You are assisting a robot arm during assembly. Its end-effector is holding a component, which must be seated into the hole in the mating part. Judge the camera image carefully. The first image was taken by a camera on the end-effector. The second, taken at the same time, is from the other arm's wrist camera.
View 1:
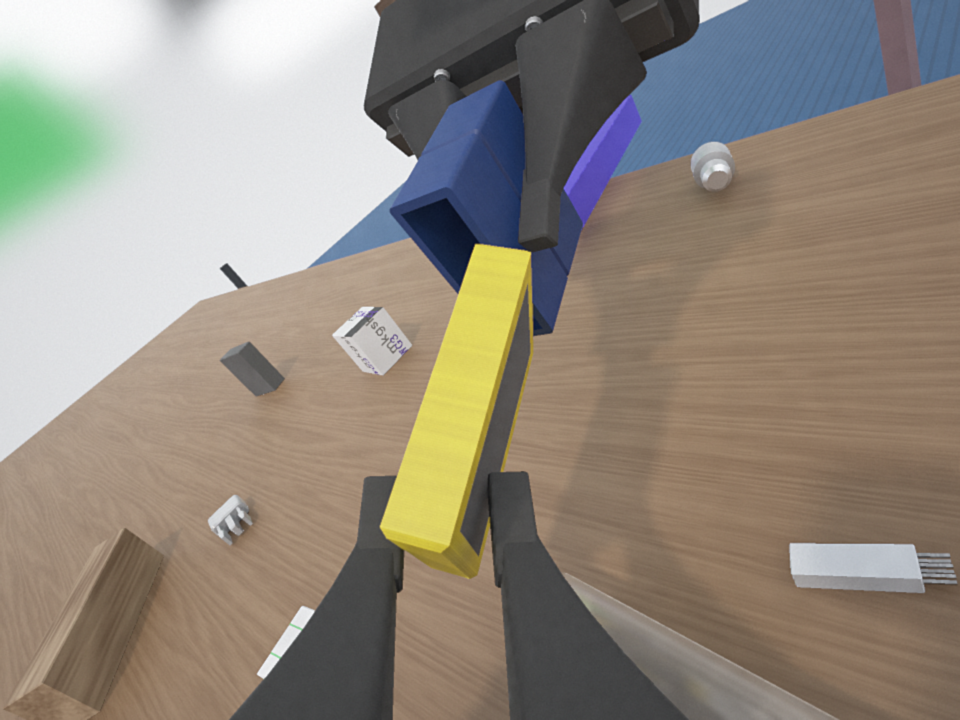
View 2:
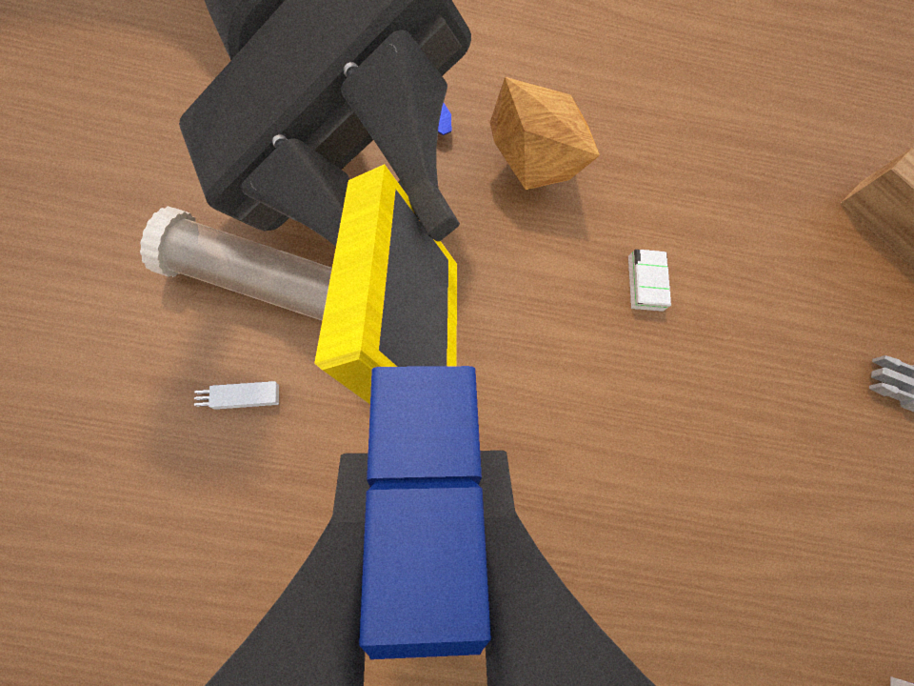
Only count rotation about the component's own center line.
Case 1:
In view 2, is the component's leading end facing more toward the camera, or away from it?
Toward
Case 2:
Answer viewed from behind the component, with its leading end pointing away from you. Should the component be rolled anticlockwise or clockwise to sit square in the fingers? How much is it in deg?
Clockwise, 9.0°
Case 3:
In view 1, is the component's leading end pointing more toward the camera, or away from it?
Away
